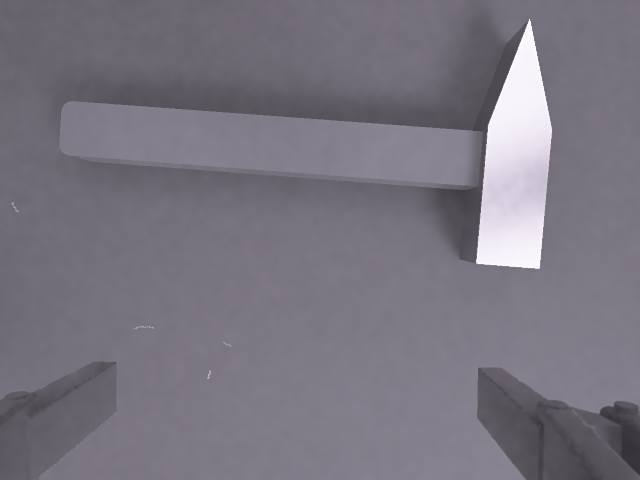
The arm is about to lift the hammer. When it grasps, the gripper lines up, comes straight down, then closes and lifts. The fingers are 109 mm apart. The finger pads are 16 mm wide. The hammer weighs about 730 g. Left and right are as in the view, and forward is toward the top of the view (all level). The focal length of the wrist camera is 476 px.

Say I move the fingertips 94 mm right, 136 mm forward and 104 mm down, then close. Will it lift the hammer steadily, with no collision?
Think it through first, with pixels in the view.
Open fingertips: (387, 56) and (603, 56)
Their height above the table: 14 mm
Way in: clear.
The fingers overlap it by 17 mm from their tips.
Width at the pads: 10 mm
Once gripped, the pads press on it about 15° from head-on.
Weight: about 730 g
Center of mass: (479, 168), 59 mm horizontally from the middle of where it's gripped
That's more twist than the pads can resist.
Answer: No.

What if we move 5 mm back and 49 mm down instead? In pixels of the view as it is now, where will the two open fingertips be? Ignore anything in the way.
(170, 358) and (439, 362)

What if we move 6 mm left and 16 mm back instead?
(97, 438) and (457, 445)

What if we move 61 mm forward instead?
(114, 186) and (479, 189)

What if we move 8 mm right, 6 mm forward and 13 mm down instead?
(157, 355) and (489, 360)
